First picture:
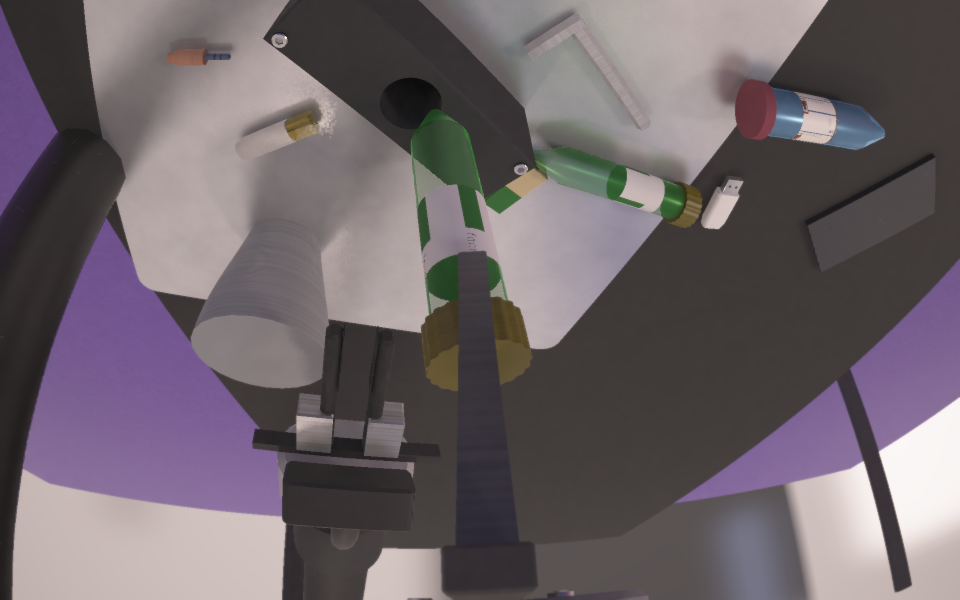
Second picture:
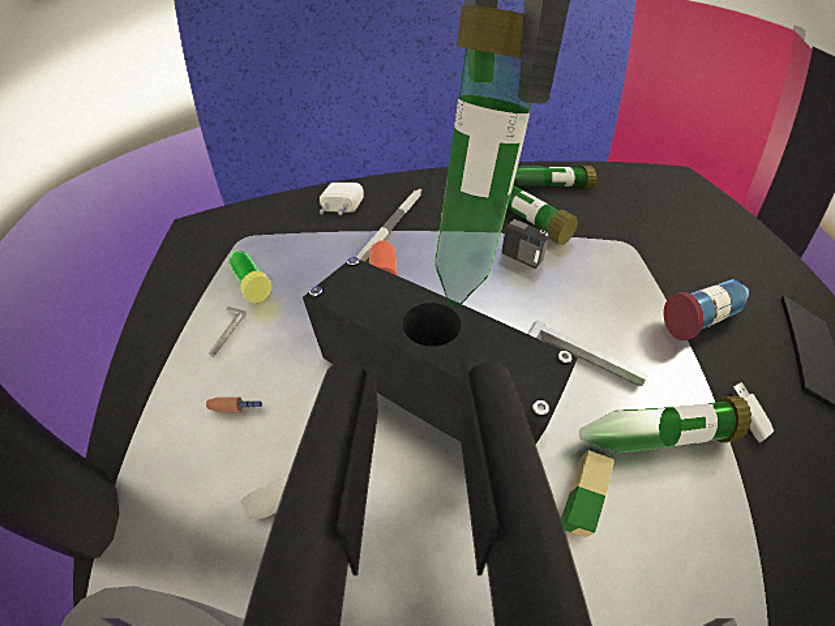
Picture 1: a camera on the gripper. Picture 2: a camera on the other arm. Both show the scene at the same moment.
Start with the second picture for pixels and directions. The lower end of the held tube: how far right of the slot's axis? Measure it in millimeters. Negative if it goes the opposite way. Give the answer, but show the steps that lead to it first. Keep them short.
Leading end at [454, 302], slot at [431, 323]
Gap along the axis ≈ 9.4 mm
Pushed straight in, it lands at [453, 317]
Its miss has a component of 21.2 px right
Scale that way ≈ 2.24 px/mm
Offset = 21.2 / 2.24 = 9.5 mm
Answer: 9.5
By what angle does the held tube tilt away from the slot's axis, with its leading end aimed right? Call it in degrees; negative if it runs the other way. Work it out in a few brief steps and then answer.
Leading end at [454, 302]
50 mm back along its center line: [476, 198]
If it were straight, that would be at [461, 199]
The difference has a component of 15.3 px right
At about 2.89 px/mm, that's 15.3 / 2.89 = 5.3 mm
Its rear end leans asin(5.3 / 50) = 6° that way, so its leading end points left
Answer: -6
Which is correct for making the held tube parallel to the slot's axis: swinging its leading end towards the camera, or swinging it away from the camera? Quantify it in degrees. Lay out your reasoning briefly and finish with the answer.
Leading end at [454, 302]
50 mm back along its center line: [476, 198]
If it were straight, that would be at [461, 199]
The difference has a component of 2.1 px away from the camera
At about 1.34 px/mm, that's 2.1 / 1.34 = 1.6 mm
Its rear end leans asin(1.6 / 50) = 2° that way, so its leading end points towards the camera
Answer: 2° away
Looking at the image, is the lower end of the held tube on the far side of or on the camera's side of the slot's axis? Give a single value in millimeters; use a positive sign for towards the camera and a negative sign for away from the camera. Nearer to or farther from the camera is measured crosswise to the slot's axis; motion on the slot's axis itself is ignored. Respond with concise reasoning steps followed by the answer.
The second picture: leading end at [454, 302], slot at [431, 323]
The first picture: leading end at [435, 114], slot at [411, 104]
Let g be the gap along the axis, d the offset away from the second picture's camera, and s the offset to the right in the second picture
s ≈ 9.4 mm
In the second picture it looks 9.0 mm out along the axis: 0.67 g + 0.74 d - 0.03 s = 9.0
In the first picture it looks 3.4 mm out along the axis: 0.54 g - 0.83 d + 0.17 s = 3.4
Solving: g = 9.5 mm, d = 4.0 mm
Answer: -4.0
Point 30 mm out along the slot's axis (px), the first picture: [406, 146]
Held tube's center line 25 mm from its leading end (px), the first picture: [441, 151]
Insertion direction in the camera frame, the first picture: [-0.04, -0.81, 0.58]
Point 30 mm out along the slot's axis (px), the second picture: [432, 270]
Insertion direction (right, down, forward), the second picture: [0.02, 0.69, 0.72]
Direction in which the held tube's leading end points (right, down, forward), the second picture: [-0.09, 0.71, 0.70]
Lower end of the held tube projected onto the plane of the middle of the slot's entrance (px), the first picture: [435, 102]
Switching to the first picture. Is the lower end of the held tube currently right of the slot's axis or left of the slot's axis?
Right
